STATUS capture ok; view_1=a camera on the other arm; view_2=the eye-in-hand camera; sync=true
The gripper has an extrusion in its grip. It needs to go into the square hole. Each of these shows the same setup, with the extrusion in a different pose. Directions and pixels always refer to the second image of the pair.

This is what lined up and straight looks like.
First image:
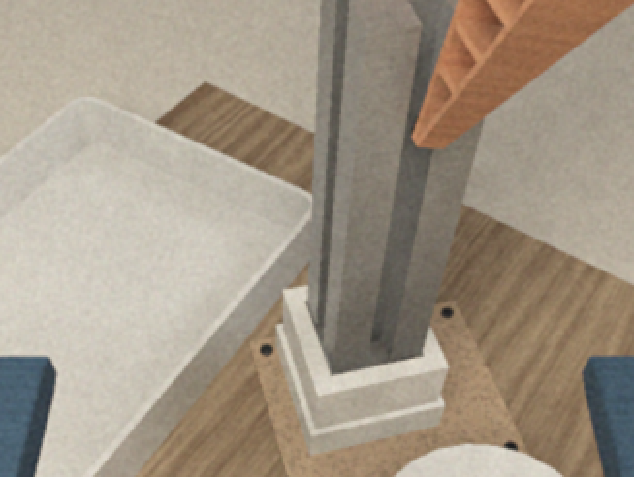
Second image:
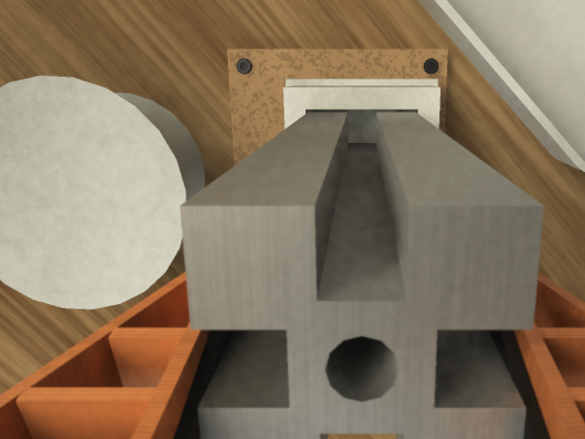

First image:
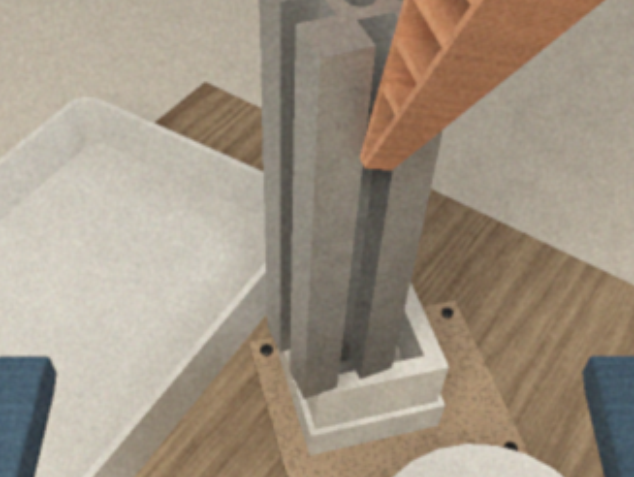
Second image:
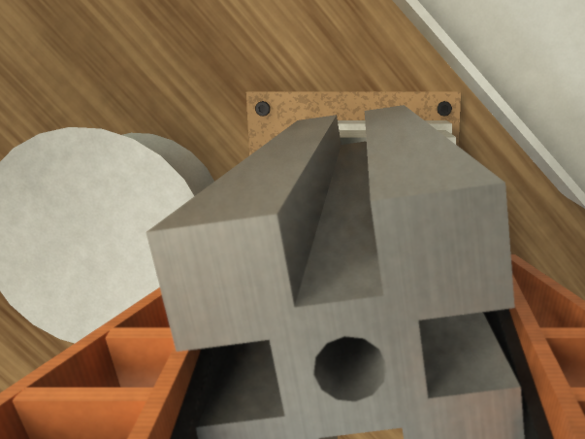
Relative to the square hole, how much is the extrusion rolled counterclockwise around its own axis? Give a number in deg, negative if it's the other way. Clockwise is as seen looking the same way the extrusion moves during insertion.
8

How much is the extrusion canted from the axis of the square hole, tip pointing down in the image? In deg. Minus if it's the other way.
0

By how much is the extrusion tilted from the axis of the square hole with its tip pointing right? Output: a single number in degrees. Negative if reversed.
0

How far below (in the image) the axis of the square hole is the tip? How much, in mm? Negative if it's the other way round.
-13.8

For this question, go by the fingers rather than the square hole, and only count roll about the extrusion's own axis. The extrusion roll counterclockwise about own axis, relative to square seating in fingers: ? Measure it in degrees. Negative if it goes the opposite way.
8
